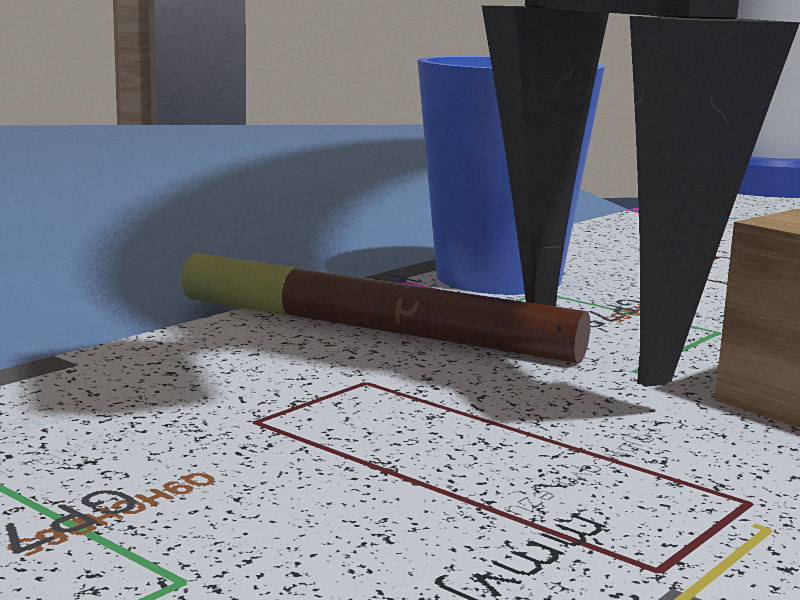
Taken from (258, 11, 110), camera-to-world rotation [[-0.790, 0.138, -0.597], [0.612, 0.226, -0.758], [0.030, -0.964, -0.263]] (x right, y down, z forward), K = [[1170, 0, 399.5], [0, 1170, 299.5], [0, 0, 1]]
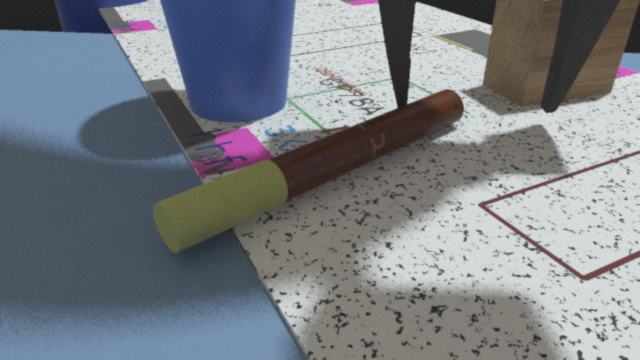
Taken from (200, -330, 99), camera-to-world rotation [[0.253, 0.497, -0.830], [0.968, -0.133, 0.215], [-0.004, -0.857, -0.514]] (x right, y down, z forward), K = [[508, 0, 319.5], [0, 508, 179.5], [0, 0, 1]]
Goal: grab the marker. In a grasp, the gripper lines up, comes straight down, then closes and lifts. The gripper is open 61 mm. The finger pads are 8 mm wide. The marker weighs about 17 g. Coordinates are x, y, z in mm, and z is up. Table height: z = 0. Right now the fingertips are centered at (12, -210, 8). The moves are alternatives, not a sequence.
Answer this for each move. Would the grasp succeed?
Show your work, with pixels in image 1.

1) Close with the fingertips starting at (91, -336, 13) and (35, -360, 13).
Open fingertips: (147, 275) and (257, 243)
Their height above the table: 13 mm
Way in: clear.
The fingers overlap it by 3 mm from their tips.
They meet a corner or a slope.
That's too steep for friction to hold.
Answer: No.

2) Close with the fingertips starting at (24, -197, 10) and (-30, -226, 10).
Open fingertips: (597, 360) and (646, 308)
Their height above the table: 10 mm
Way in: clear.
Between the pads: nothing. They close 7 mm to the side of it.
Answer: No.
